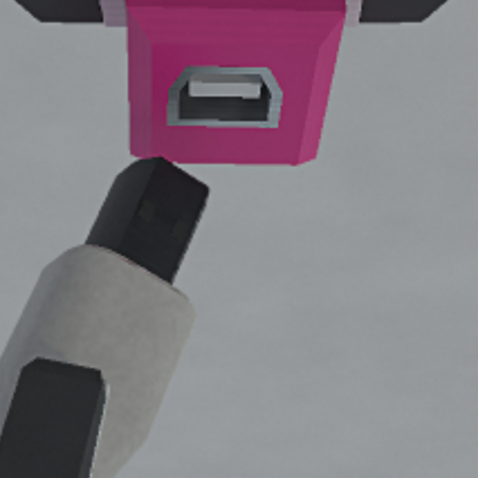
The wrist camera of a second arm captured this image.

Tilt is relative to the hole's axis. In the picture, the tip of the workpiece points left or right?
right

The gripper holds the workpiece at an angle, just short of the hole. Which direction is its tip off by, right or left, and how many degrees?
Right, 20 degrees

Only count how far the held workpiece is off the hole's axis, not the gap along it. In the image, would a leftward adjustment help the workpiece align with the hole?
No

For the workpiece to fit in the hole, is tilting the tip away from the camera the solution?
No

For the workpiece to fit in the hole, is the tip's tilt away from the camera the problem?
Yes

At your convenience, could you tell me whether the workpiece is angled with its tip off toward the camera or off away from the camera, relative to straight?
Away

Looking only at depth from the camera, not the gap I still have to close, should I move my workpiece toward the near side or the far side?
Toward the near side.

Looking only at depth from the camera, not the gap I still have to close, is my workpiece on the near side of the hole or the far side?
It's on the far side.

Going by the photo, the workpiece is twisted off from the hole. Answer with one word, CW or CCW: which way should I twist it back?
CCW
